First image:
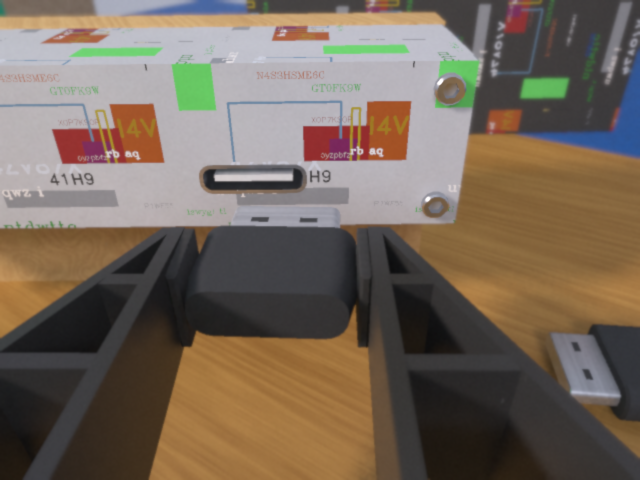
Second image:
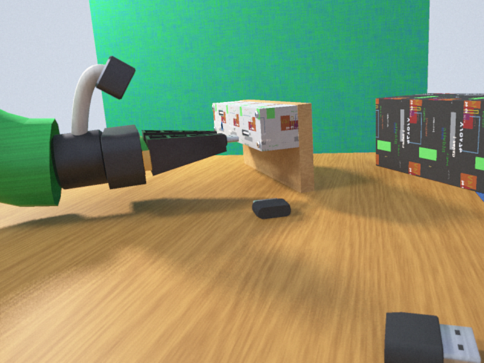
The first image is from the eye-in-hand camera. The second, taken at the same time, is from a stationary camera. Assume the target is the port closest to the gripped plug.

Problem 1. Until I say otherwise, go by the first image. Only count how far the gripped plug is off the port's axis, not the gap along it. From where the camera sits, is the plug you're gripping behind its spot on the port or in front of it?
Behind
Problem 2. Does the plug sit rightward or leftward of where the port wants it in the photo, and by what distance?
Rightward, 8.7 mm
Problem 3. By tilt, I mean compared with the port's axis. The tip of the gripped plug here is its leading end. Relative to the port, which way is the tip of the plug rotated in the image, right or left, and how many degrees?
Right, 3 degrees
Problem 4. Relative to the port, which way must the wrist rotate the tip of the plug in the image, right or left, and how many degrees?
Left, 3 degrees
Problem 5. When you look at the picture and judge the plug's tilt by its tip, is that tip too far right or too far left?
The tip is too far right.
